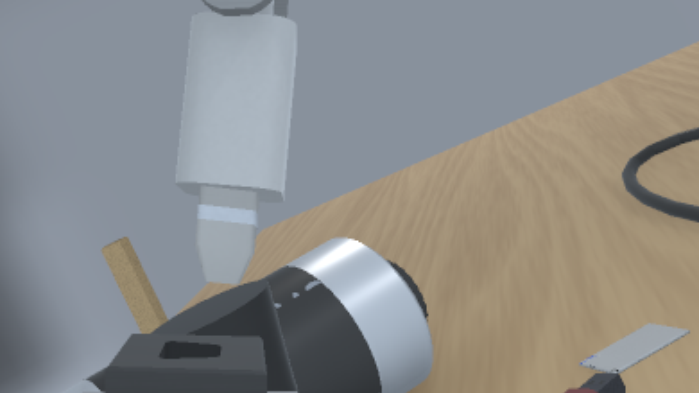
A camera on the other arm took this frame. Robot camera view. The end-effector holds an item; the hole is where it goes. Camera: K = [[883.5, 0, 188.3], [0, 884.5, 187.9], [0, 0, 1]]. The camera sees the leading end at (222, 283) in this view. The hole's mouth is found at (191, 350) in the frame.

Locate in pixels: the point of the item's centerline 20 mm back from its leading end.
(238, 119)
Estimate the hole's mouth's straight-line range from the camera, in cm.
11.0 cm
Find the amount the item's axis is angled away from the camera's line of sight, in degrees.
90
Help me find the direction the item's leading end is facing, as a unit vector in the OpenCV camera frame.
[-0.10, 0.99, -0.10]
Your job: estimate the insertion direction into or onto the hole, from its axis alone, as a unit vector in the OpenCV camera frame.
[-0.01, 1.00, 0.01]
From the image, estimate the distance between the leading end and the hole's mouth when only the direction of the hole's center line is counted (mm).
8.5
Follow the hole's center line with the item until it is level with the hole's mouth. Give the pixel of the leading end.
(221, 353)
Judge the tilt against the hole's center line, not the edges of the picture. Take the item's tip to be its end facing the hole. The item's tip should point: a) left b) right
b
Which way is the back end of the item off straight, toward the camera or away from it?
Away from the camera, by 6°.
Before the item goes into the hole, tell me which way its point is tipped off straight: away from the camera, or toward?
Toward
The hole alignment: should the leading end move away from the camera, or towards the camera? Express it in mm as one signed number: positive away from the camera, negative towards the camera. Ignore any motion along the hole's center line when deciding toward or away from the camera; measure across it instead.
2.0
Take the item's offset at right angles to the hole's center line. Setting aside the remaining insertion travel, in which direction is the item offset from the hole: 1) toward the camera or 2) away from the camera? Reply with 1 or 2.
1
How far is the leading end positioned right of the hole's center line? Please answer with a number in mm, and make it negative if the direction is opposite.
3.7
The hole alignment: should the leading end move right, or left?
left
